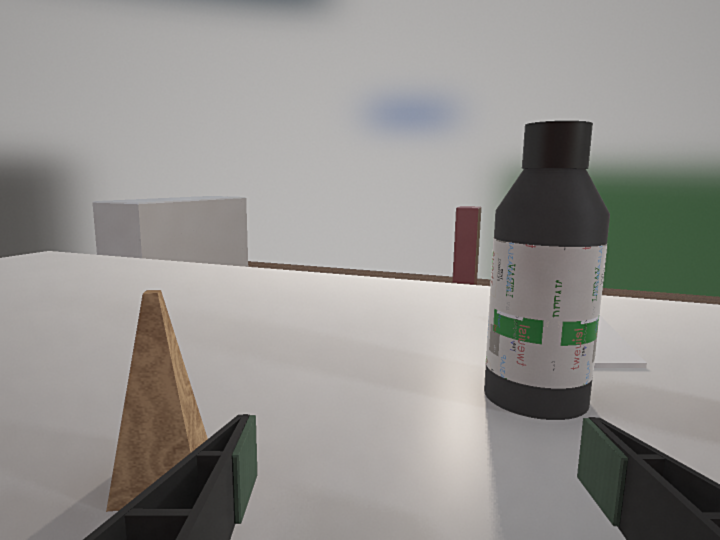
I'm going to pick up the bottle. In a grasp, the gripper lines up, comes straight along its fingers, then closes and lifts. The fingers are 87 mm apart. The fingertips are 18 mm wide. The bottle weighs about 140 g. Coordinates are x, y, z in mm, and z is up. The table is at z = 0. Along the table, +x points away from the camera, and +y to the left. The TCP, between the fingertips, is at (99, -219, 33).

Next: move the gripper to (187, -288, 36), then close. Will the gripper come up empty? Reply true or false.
true
